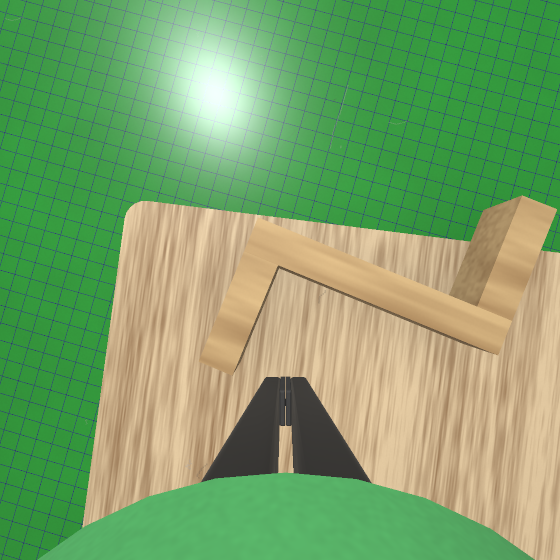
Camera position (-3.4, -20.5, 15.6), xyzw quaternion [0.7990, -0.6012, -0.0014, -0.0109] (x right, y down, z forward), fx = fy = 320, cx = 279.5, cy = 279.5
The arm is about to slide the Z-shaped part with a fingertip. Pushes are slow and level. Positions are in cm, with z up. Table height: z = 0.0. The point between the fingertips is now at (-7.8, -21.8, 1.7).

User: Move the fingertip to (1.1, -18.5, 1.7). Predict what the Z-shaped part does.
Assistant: It slides, and turns clockwise by about 35° (seen from above).

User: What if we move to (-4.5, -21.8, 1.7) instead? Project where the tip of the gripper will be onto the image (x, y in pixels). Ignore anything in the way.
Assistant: (306, 317)

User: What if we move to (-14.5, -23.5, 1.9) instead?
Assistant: (280, 555)
